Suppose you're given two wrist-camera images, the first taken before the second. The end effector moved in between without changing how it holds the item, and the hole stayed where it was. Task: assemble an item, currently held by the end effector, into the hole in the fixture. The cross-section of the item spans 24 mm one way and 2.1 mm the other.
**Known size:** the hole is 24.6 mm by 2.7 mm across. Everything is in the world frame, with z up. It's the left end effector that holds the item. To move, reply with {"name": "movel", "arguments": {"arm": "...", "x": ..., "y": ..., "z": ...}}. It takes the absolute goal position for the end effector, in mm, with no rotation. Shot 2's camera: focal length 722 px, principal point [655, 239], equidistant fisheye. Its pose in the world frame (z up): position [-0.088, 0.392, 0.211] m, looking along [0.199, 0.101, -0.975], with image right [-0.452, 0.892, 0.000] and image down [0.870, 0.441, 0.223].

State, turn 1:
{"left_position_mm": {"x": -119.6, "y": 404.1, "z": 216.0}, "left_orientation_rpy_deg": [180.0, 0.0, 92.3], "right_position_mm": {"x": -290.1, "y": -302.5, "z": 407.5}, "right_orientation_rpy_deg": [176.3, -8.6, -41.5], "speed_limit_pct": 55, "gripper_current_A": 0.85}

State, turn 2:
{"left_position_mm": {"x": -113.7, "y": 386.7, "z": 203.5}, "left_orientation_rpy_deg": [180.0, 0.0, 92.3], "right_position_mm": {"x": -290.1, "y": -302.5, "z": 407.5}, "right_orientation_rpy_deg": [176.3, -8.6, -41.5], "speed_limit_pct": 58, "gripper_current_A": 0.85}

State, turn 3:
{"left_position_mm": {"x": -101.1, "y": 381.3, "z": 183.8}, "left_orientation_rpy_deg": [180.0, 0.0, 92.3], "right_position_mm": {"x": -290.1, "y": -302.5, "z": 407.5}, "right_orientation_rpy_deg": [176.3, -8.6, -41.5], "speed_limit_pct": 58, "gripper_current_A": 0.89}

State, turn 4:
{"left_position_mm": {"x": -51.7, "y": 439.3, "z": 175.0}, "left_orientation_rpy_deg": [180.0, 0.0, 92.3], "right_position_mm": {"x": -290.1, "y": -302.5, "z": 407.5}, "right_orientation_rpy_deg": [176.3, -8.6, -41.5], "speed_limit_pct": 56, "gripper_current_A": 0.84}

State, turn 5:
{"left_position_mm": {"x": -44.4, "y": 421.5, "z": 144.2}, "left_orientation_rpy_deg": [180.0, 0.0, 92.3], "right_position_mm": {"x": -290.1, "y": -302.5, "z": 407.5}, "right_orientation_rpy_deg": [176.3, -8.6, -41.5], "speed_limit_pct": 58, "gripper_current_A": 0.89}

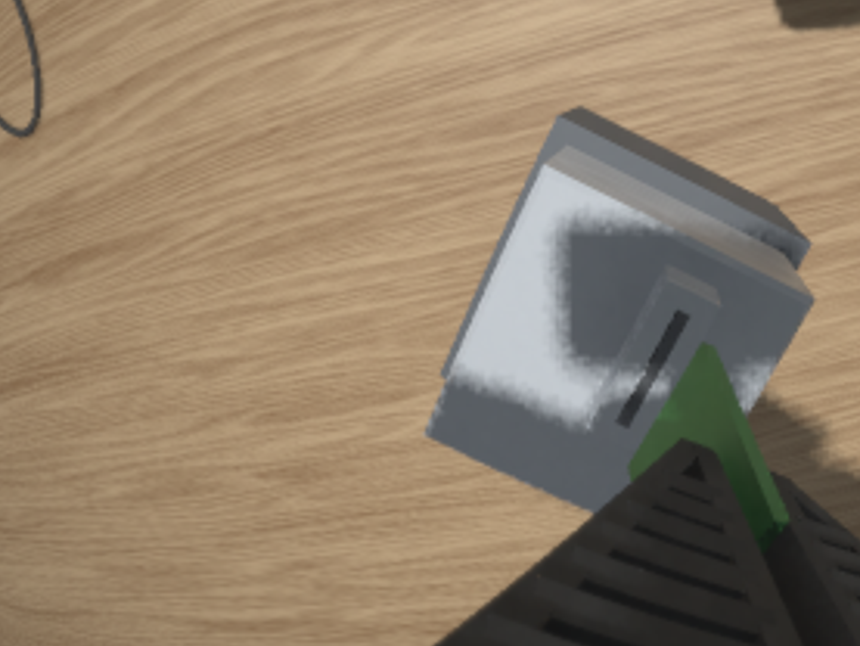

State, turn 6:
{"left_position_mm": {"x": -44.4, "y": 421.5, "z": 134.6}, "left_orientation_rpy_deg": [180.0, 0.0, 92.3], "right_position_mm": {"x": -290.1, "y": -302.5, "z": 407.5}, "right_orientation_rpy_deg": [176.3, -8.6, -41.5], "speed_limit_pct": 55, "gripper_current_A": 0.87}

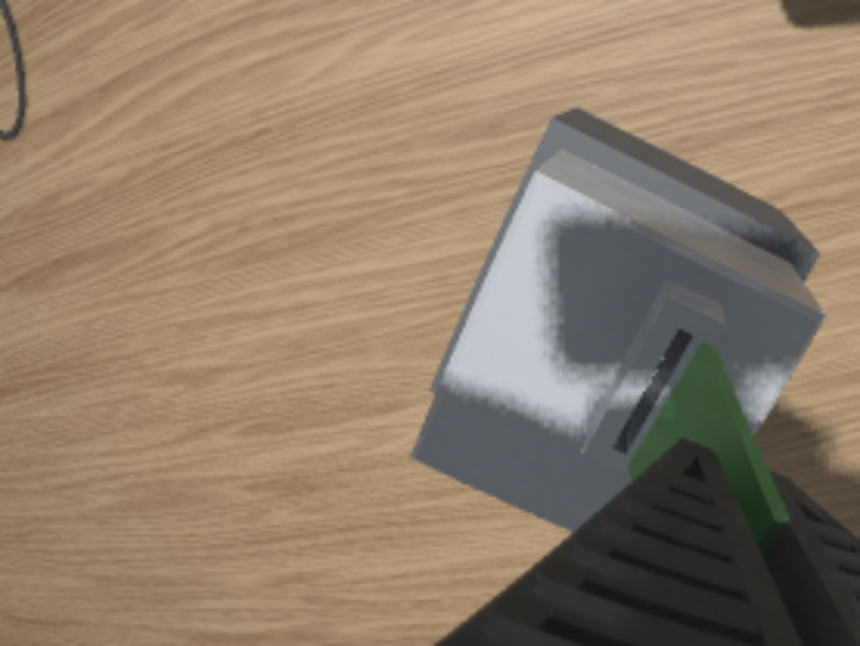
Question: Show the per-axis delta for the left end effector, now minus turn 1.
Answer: {"x": 75.2, "y": 17.4, "z": -81.4}

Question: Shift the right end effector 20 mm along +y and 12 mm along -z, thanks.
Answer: {"name": "movel", "arguments": {"arm": "right", "x": -290.1, "y": -282.5, "z": 395.5}}

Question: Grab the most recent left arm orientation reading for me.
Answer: [180.0, 0.0, 92.3]

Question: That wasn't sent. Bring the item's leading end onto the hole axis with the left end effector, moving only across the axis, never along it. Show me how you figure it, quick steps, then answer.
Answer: Now at {"x": -44.4, "y": 421.5, "z": 134.6}
Move by {"x": 5.8, "y": 0.1, "z": 0.0}
x: -44.4 + 5.8 = -38.6
y: 421.5 + 0.1 = 421.6
z: 134.6 + 0.0 = 134.6
Answer: {"name": "movel", "arguments": {"arm": "left", "x": -38.6, "y": 421.6, "z": 134.6}}
